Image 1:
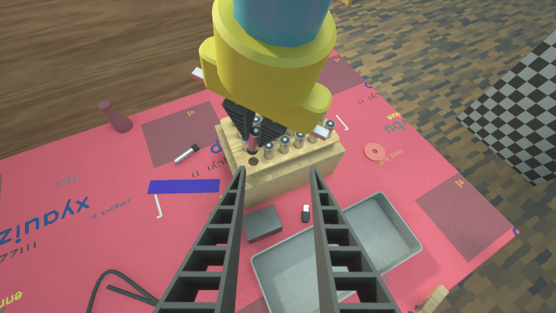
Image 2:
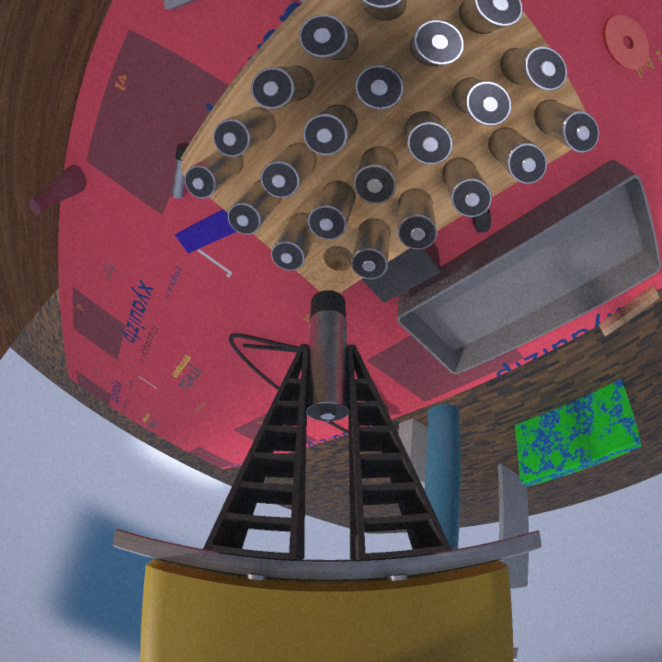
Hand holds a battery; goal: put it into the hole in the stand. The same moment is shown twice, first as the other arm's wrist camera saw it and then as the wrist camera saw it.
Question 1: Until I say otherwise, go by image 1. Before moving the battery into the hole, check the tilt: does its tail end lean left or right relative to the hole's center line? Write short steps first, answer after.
Tip at (252, 149)
50 mm back along its center line: (255, 130)
If it were straight, that would be at (248, 125)
The difference has a component of 6.3 px right
At about 0.95 px/mm, that's 6.3 / 0.95 = 6.6 mm
Its tail end leans asin(6.6 / 50) = 8° that way, so its tip points left
Answer: right

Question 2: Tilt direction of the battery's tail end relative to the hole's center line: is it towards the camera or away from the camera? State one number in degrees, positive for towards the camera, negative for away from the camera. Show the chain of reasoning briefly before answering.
Tip at (252, 149)
50 mm back along its center line: (255, 130)
If it were straight, that would be at (248, 125)
The difference has a component of 5.5 px towards the camera
At about 0.76 px/mm, that's 5.5 / 0.76 = 7.2 mm
Its tail end leans asin(7.2 / 50) = 8° that way, so its tip points away from the camera
Answer: 8

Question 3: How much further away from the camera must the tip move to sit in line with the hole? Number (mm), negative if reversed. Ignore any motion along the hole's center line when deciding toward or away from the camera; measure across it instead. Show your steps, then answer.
Image 1: tip at (252, 149), hole at (253, 161)
Image 2: tip at (328, 302), hole at (338, 258)
Let g be the gap along the axis, d the offset away from image 1's camera, and s the offset to the right in image 1
s ≈ 0.6 mm
In image 1 it looks 14.1 mm out along the axis: 0.48 g + 0.88 d = 14.1
In image 2 it looks 18.4 mm out along the axis: 0.57 g - 0.57 d - 0.59 s = 18.4
Solving: g = 31.7 mm, d = -1.2 mm
Answer: 1.2
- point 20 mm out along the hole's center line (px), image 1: (252, 153)
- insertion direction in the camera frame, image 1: [-0.03, 0.49, 0.87]
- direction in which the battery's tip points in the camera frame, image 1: [-0.18, 0.37, 0.91]
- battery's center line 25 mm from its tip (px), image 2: (328, 350)
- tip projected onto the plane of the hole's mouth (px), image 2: (340, 260)
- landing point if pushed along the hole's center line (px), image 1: (253, 161)
